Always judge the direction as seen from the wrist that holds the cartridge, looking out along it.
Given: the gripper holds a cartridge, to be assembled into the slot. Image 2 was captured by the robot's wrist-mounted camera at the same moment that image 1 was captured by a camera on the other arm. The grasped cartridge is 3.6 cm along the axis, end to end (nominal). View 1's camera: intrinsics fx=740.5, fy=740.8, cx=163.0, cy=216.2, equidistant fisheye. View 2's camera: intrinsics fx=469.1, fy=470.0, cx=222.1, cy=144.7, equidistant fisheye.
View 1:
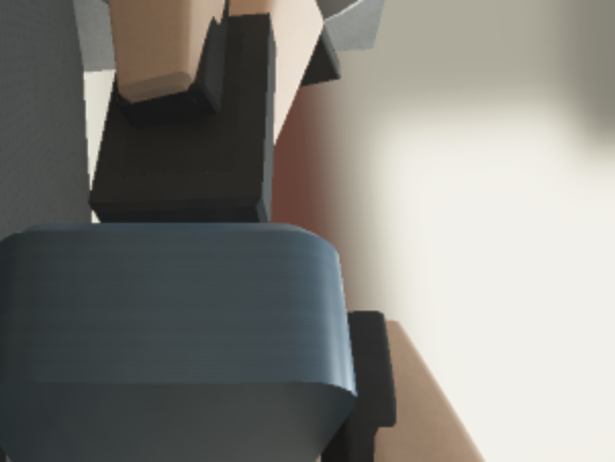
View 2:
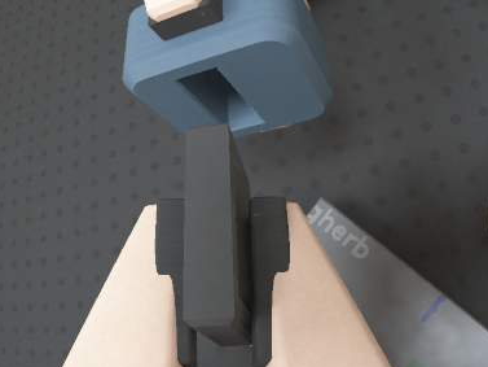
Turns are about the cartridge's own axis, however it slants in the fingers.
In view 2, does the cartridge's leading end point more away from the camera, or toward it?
Away
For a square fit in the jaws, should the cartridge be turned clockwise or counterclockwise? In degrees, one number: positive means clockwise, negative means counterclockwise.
11.7
